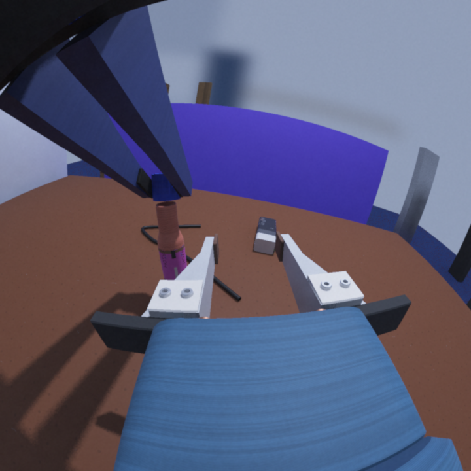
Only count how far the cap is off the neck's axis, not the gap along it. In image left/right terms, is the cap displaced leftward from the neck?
No
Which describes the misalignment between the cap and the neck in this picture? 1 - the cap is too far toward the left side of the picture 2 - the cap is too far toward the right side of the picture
2
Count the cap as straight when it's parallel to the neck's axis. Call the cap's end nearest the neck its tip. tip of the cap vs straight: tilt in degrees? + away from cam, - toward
-4.5°
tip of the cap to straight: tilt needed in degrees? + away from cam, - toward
+4.5°
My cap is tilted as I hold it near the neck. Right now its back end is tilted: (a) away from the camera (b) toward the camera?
a
